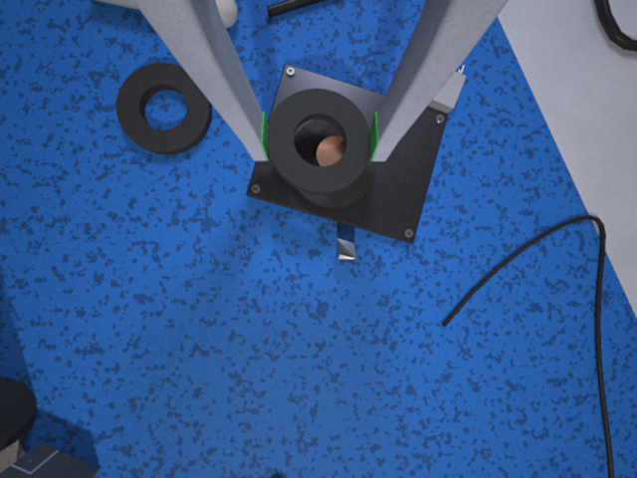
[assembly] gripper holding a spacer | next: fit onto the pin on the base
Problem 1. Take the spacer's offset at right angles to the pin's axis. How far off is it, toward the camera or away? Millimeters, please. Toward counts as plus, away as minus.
-1 mm
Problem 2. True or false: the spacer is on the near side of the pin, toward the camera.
False
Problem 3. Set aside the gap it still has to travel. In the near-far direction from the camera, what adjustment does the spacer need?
Move it nearer the camera.
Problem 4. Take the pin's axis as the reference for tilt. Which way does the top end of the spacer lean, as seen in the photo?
Right
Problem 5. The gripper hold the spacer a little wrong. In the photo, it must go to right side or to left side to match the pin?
Right side
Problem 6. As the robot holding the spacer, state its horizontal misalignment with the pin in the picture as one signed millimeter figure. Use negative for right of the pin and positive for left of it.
+11 mm
